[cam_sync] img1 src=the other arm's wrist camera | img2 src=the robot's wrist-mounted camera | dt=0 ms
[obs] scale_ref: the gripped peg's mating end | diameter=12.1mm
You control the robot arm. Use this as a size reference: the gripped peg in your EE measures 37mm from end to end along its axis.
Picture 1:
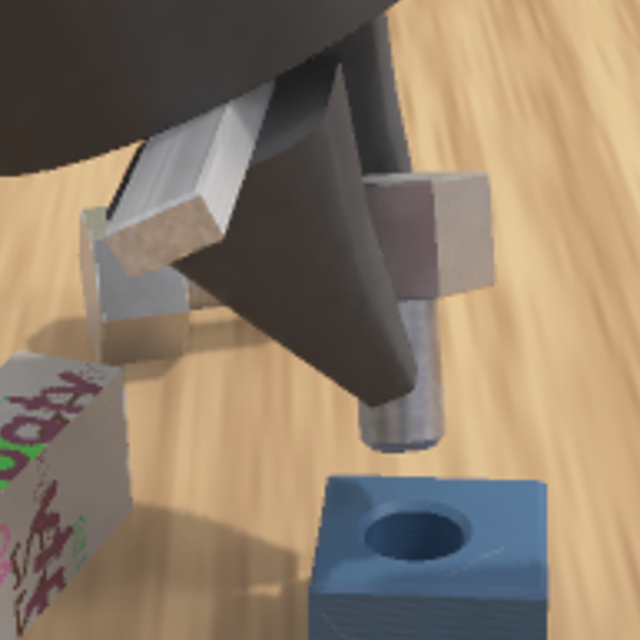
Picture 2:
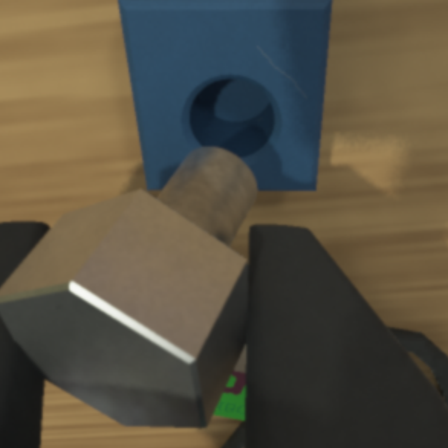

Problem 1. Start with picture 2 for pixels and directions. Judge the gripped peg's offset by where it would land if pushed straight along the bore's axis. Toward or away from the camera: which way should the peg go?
Toward the camera
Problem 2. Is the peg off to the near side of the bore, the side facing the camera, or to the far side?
far
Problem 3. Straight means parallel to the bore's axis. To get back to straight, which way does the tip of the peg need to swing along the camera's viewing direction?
Away from the camera
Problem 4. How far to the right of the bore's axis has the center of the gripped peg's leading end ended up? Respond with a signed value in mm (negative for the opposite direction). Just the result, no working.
-0.6
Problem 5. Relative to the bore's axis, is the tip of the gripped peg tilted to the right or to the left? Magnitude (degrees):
Right, 19°
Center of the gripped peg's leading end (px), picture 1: [403, 446]
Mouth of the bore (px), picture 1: [414, 529]
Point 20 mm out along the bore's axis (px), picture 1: [415, 404]
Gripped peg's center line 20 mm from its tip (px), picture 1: [393, 302]
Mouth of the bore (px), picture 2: [231, 124]
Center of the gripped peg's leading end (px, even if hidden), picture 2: [223, 175]
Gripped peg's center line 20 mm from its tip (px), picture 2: [165, 266]
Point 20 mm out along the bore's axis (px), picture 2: [225, 193]
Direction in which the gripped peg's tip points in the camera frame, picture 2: [0.35, -0.73, 0.59]
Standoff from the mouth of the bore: 12.8 mm
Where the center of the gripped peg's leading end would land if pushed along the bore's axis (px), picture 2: [227, 133]
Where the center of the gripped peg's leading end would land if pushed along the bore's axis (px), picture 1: [403, 526]
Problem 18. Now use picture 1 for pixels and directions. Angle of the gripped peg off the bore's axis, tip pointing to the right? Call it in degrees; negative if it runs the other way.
4
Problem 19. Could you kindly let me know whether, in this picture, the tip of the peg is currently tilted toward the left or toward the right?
The tip is tilted toward the right.
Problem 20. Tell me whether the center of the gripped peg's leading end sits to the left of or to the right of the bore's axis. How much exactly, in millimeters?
Left, 1.6 mm
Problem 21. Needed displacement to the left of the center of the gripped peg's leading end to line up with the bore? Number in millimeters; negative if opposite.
-1.6
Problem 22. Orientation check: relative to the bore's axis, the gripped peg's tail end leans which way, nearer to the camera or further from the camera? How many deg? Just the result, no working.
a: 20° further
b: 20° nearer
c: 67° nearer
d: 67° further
a
